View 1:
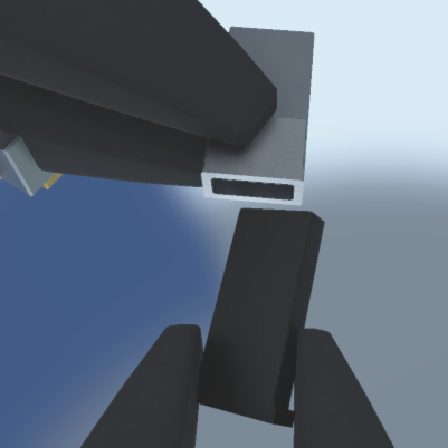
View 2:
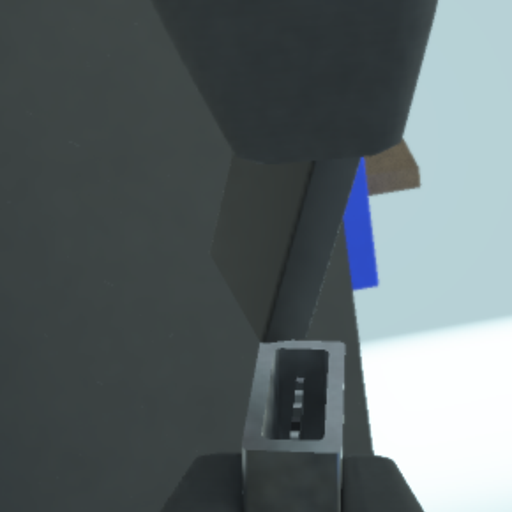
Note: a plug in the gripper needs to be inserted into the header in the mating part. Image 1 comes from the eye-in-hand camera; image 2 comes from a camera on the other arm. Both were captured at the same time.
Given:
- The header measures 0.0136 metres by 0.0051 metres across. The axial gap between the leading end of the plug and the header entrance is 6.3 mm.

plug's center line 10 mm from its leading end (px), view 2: (280, 202)
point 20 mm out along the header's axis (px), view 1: (236, 308)

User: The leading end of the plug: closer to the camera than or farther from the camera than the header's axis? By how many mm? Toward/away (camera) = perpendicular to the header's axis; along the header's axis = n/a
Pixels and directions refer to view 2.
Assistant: farther, 5.6 mm

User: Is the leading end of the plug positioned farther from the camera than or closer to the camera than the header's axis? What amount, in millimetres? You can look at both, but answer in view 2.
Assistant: farther, 5.6 mm
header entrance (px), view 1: (252, 189)
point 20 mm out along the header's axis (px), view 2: (299, 176)

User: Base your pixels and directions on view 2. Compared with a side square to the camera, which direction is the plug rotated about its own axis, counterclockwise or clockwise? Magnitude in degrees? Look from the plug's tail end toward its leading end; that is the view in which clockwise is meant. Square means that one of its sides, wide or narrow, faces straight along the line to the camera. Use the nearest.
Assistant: counterclockwise, 31.8°
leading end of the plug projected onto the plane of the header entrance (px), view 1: (285, 178)
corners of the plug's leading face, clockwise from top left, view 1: (239, 206), (312, 210), (326, 220), (254, 216)

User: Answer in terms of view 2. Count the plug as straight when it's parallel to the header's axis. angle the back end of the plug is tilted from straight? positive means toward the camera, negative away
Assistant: +8.7°

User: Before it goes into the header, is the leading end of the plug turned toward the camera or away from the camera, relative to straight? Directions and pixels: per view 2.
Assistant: away
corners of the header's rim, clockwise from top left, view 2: (274, 347), (329, 349), (324, 441), (260, 438)
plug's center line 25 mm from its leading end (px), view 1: (242, 389)

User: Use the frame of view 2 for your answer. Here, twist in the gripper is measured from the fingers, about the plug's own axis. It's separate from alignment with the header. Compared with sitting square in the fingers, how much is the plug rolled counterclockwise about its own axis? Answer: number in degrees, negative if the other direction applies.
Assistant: 31.4
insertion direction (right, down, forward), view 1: [0.09, -0.78, 0.62]
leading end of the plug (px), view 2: (255, 295)
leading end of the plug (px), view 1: (281, 213)

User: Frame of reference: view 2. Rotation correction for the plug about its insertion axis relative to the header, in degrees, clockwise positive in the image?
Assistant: +29.4

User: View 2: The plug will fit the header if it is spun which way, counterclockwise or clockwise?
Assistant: clockwise
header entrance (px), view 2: (297, 390)
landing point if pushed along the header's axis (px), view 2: (256, 356)
